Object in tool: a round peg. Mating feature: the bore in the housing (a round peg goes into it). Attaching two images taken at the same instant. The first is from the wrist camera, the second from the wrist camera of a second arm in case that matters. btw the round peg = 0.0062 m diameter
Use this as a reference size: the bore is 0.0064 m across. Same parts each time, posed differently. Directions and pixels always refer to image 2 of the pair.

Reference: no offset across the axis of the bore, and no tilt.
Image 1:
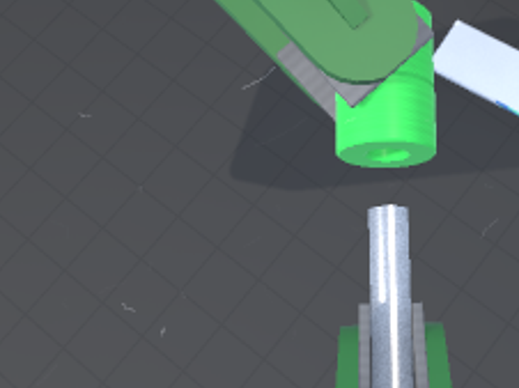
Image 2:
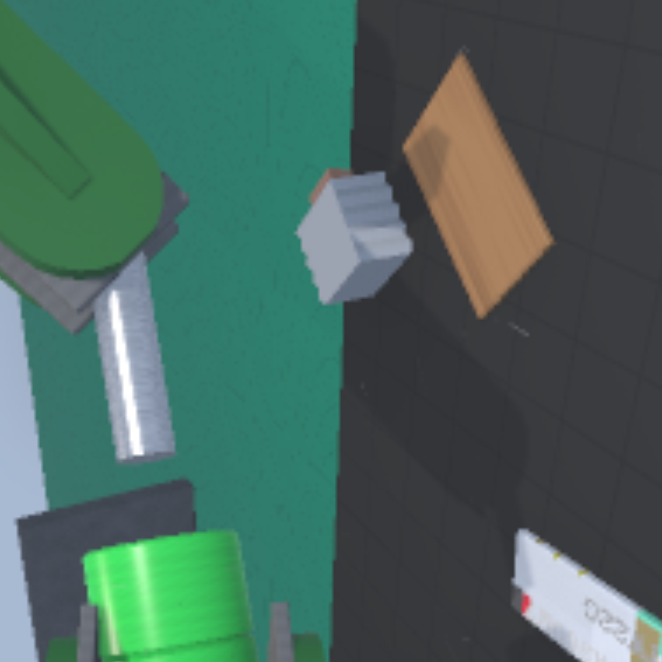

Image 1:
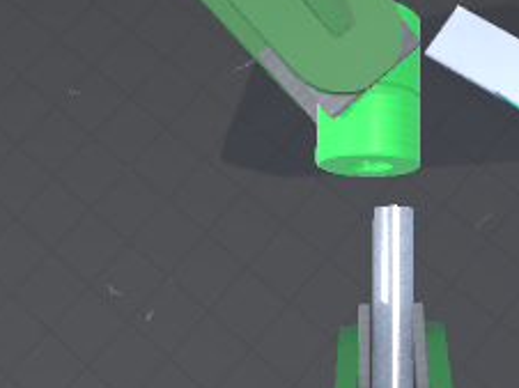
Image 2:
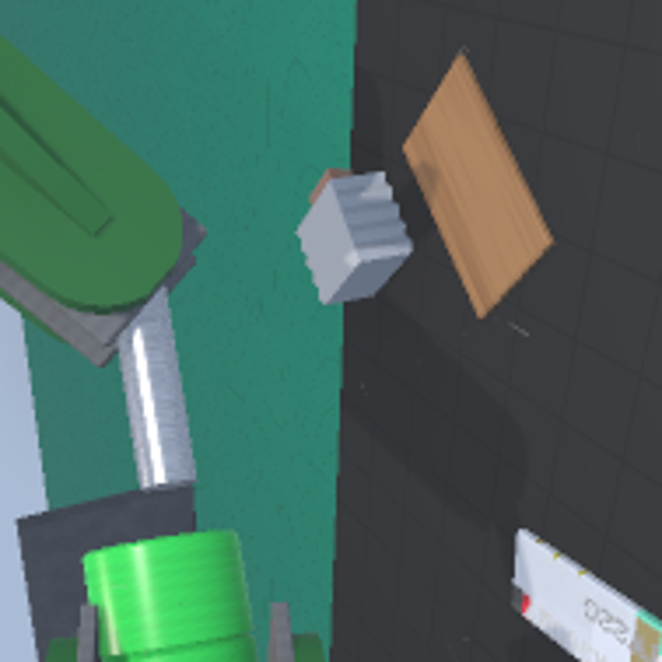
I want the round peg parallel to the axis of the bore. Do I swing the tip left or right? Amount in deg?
0°
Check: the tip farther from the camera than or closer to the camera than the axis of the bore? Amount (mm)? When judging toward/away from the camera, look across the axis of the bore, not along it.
Farther, 4.2 mm
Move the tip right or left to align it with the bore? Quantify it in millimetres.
Left, 1.8 mm
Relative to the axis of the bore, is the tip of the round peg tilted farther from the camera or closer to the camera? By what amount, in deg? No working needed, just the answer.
0°
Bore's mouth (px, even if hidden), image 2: (160, 543)
